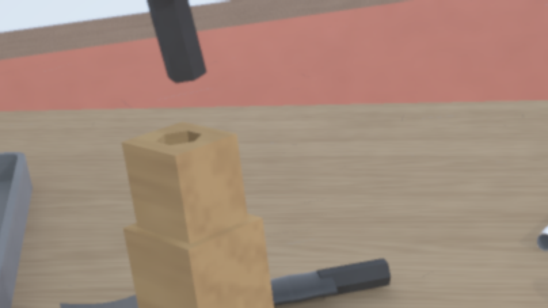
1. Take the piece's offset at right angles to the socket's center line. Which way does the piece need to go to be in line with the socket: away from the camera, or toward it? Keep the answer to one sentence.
It needs to go toward the camera.
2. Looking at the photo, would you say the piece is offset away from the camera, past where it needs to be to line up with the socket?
Yes
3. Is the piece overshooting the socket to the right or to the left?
right
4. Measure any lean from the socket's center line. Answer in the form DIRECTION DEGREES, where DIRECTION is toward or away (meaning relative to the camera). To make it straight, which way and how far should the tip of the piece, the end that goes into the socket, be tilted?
toward 5
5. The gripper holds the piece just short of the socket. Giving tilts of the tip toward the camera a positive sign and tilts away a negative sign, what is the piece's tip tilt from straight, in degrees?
-5°
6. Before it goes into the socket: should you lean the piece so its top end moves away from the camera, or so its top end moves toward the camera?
away
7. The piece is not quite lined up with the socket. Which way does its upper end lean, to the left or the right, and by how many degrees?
To the left, 6°
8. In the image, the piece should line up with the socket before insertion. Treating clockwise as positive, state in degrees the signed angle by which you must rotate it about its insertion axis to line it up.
-20°
